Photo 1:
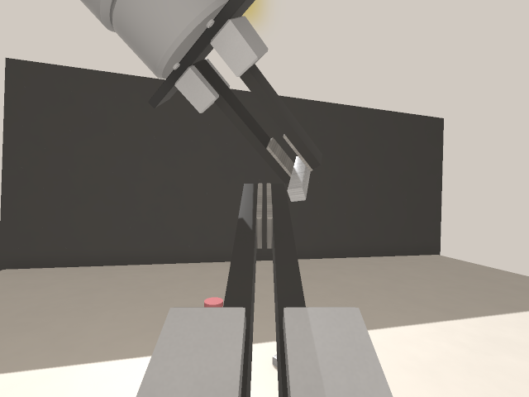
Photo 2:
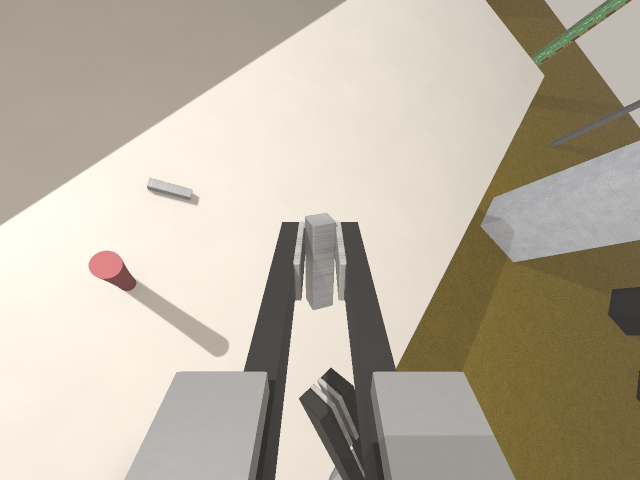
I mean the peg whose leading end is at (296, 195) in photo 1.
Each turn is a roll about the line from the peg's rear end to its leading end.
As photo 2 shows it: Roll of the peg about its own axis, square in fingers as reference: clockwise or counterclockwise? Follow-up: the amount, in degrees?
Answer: counterclockwise, 22°
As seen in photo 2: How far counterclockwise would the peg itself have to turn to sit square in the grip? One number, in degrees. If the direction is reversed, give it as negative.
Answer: -22
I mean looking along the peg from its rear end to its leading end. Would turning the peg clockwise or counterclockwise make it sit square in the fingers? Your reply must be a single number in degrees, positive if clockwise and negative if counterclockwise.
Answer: 22
